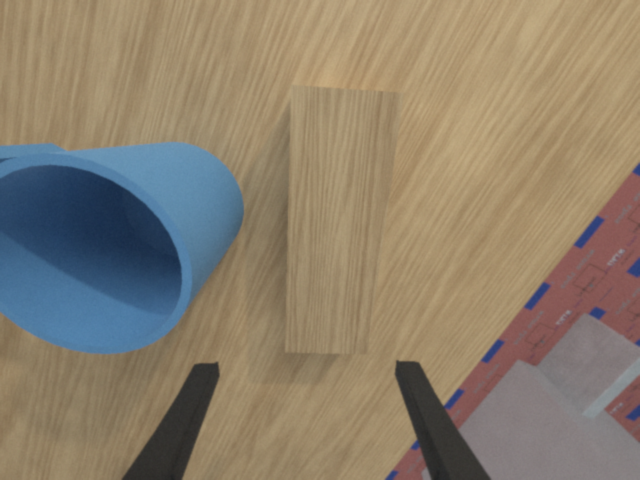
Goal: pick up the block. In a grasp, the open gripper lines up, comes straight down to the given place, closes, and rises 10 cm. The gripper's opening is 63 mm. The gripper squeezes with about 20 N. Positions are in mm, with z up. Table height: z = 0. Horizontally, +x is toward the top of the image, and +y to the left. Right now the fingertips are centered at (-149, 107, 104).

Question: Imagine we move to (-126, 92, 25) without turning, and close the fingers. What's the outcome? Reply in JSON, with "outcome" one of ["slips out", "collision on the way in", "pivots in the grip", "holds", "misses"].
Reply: {"outcome": "holds"}

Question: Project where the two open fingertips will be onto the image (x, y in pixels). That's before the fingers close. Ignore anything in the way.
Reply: (279, 234) and (387, 235)

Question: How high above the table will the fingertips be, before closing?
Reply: 25 mm

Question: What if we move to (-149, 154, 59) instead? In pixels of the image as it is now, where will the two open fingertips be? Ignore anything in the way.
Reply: (148, 301) and (276, 301)

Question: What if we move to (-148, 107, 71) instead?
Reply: (239, 312) and (376, 312)

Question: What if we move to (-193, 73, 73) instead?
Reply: (314, 389) and (437, 387)

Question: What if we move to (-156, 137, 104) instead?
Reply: (138, 386) and (313, 384)

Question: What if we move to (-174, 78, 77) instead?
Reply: (304, 366) and (436, 365)

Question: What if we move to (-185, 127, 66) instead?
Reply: (208, 370) and (330, 368)
